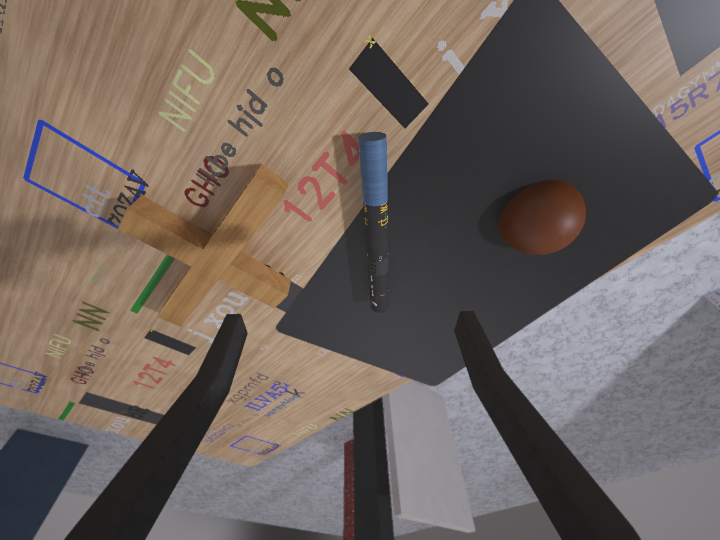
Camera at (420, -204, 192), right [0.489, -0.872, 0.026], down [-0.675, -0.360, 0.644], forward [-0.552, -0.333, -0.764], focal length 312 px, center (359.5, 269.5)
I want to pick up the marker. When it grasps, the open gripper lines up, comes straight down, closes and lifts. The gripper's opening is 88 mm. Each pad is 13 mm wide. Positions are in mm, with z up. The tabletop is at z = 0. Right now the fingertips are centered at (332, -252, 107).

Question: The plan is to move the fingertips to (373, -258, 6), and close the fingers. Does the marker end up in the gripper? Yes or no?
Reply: Yes

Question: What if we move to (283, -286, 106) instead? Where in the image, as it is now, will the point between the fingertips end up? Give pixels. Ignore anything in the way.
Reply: (363, 391)

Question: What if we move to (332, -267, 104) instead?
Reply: (382, 325)
